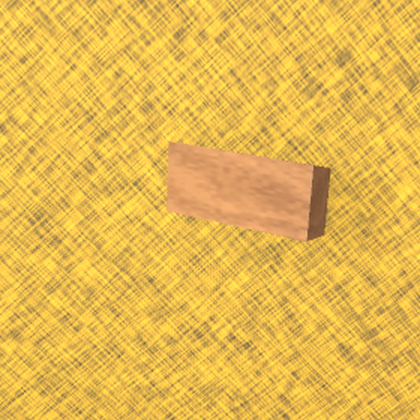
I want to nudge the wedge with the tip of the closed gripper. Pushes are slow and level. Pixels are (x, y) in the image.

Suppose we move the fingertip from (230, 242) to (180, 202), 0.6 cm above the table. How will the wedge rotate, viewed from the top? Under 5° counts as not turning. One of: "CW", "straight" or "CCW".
CW
